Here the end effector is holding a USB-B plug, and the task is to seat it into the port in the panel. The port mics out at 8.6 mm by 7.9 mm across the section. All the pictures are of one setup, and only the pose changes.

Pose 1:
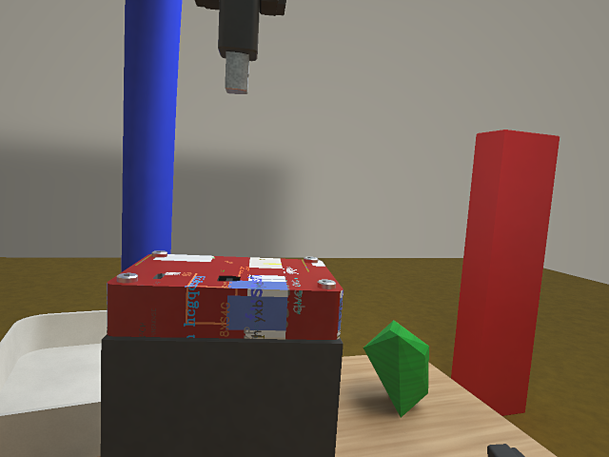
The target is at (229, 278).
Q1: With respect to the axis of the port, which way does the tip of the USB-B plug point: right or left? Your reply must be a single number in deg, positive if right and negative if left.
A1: 0

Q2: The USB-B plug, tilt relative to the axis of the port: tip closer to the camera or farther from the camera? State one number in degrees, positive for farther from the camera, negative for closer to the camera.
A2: 0

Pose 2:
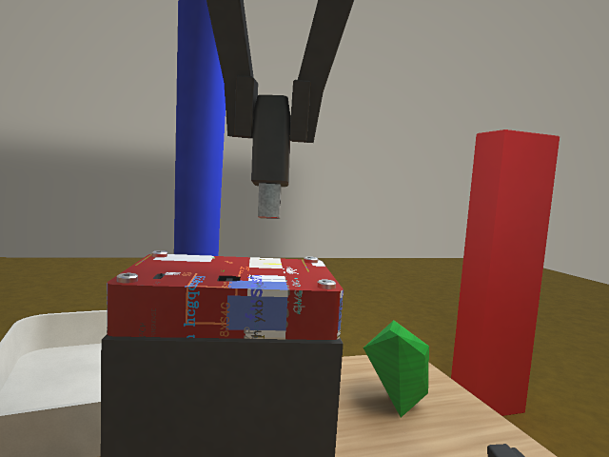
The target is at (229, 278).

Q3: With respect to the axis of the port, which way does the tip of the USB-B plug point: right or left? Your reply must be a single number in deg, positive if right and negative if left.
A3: +1

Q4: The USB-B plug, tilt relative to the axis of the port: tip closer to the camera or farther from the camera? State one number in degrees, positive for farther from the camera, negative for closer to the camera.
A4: -8

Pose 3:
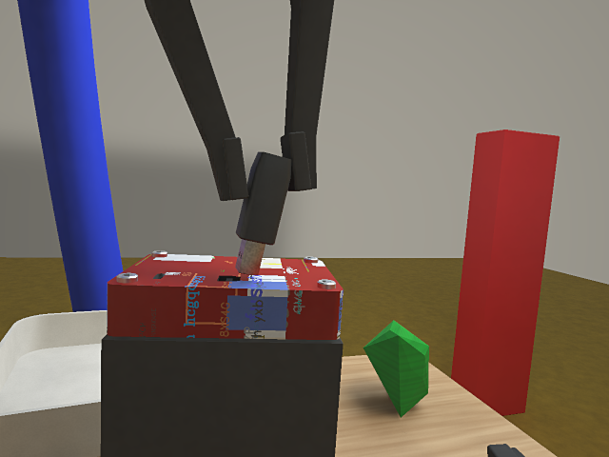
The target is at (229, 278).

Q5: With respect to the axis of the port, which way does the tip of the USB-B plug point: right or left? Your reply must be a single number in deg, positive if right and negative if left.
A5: -11

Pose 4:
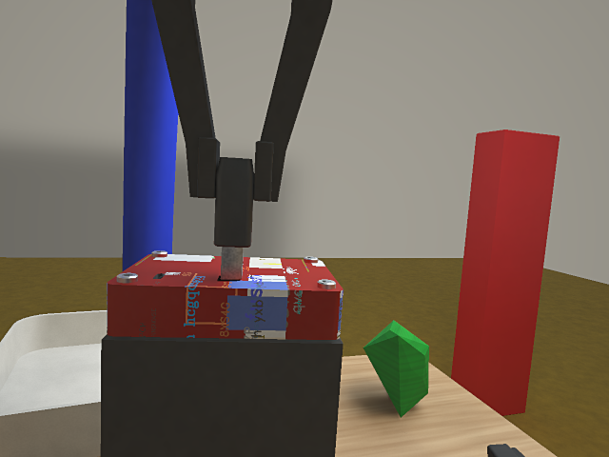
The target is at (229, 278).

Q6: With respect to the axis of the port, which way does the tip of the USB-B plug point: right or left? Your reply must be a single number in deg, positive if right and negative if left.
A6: 0

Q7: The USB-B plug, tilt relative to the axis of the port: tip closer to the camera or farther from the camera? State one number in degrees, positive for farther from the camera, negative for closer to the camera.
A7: 0

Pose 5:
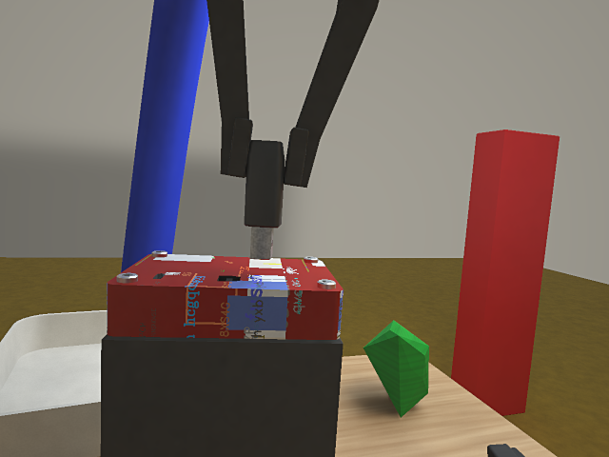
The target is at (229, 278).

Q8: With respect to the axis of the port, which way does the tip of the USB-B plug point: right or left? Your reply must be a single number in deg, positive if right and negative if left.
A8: 0

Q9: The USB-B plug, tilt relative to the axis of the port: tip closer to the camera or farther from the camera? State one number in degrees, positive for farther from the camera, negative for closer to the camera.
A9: 0

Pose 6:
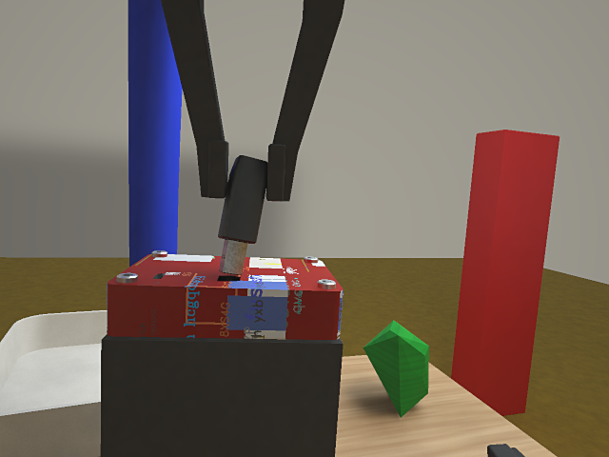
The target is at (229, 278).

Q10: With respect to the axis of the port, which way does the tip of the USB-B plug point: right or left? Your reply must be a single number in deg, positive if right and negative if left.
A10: -8

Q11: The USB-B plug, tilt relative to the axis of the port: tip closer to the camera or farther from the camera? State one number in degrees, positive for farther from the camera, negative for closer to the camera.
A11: -10

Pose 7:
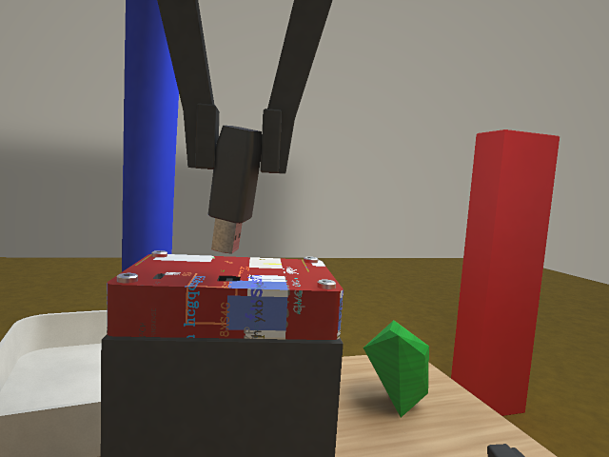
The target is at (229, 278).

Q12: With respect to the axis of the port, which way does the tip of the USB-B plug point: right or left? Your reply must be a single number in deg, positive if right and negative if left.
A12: -5

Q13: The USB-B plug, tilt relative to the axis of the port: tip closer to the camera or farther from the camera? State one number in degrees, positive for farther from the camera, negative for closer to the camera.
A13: +10

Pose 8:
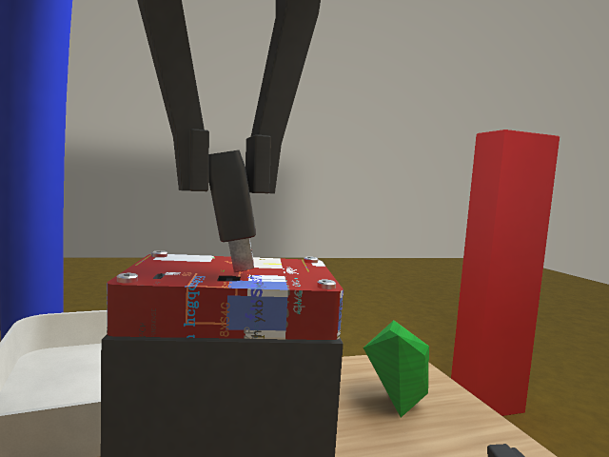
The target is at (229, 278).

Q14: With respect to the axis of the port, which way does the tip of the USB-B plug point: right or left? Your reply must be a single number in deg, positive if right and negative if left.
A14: +12

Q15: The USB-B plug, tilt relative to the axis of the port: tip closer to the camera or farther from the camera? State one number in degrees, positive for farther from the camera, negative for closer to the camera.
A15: +4
